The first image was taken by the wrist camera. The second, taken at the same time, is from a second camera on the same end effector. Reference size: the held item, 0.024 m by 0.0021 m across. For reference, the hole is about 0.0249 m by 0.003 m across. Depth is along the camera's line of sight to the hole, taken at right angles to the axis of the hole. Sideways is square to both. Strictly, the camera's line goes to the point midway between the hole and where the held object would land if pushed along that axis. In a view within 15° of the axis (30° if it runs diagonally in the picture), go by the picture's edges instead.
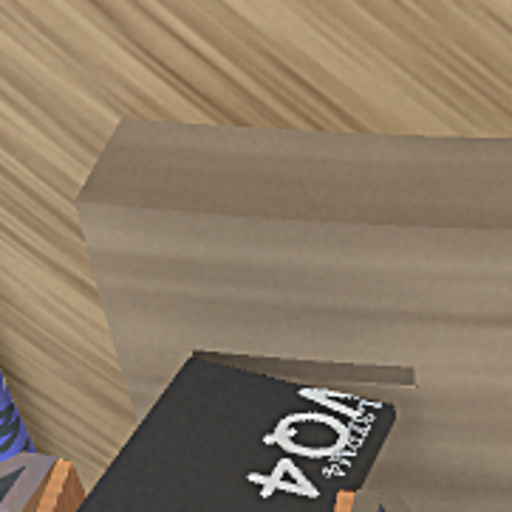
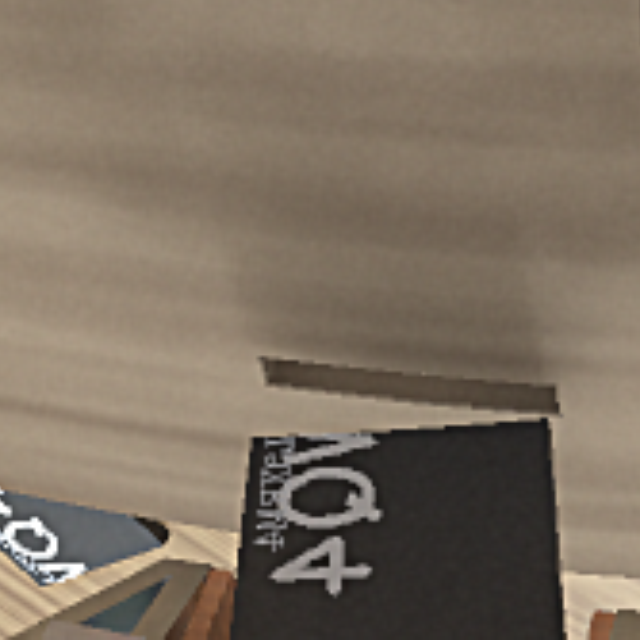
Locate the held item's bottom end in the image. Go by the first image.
[290, 386]
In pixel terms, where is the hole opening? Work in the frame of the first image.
[301, 370]
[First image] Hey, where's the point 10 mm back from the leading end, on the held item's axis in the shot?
[251, 449]
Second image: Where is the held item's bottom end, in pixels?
[400, 436]
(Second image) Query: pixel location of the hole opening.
[406, 388]
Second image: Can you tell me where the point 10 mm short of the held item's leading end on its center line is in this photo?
[397, 533]
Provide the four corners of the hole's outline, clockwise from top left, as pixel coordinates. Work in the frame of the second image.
[260, 358], [555, 387], [559, 414], [267, 384]
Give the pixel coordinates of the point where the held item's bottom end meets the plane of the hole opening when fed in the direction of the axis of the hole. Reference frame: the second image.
[412, 401]
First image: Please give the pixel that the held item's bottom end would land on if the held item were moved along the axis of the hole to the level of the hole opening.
[297, 360]
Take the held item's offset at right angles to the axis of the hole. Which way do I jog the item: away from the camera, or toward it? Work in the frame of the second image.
toward
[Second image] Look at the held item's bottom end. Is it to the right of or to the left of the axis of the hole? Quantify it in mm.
Right, 0.8 mm
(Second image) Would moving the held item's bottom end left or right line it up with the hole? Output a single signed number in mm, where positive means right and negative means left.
-0.8
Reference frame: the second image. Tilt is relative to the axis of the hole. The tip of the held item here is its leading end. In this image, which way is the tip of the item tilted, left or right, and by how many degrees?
Left, 12.4 degrees
